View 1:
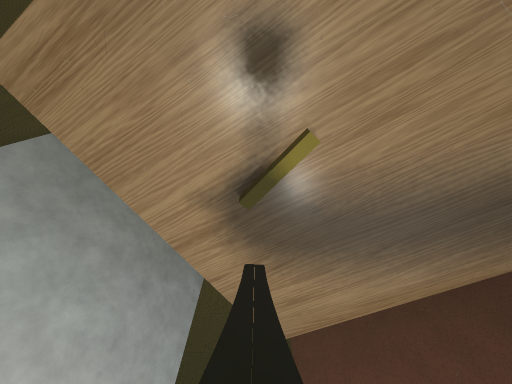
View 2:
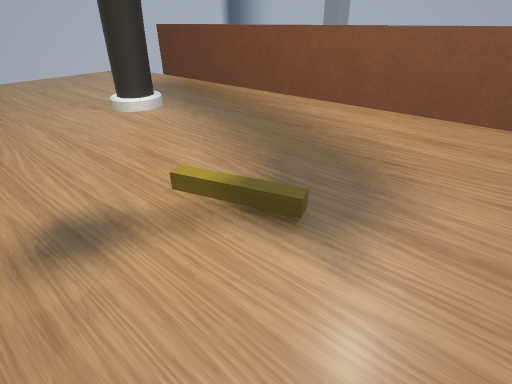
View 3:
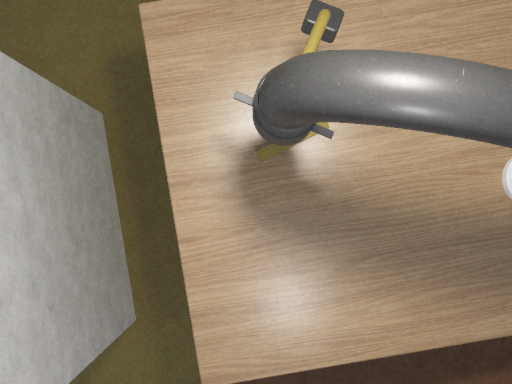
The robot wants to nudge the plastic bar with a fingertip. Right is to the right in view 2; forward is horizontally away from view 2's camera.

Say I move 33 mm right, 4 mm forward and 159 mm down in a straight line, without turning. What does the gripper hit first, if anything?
The plastic bar
